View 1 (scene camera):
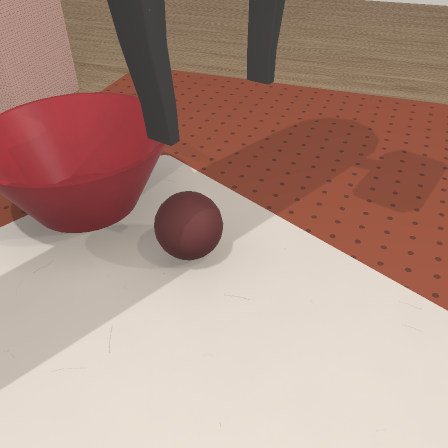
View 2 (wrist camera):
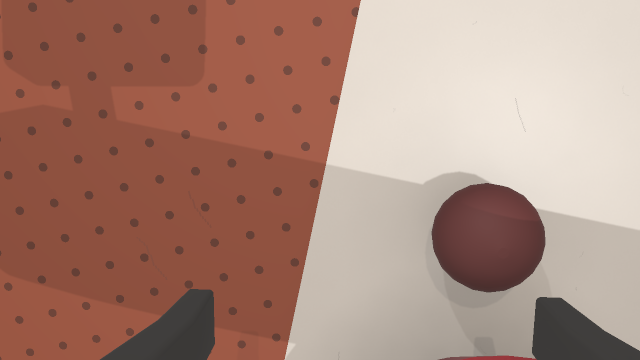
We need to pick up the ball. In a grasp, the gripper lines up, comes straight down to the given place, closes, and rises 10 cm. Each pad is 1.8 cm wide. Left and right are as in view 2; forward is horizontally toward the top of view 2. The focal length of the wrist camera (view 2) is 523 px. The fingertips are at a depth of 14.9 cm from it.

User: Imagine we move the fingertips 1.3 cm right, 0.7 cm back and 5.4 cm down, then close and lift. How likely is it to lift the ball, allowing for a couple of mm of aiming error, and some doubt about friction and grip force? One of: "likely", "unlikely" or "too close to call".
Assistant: unlikely

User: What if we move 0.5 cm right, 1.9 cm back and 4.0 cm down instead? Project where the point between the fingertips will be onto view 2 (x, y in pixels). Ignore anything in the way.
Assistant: (378, 326)

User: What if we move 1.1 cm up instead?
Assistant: (374, 339)

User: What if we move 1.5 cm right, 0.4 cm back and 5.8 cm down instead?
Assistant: (400, 270)

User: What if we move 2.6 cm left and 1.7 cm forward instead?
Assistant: (280, 262)

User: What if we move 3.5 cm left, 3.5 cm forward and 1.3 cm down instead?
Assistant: (254, 192)
